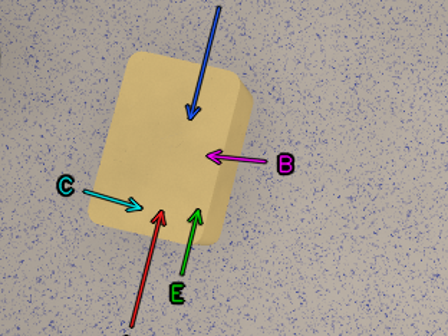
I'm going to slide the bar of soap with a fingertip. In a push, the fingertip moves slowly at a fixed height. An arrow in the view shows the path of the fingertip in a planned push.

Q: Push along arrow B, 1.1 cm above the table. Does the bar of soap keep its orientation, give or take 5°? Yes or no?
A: Yes
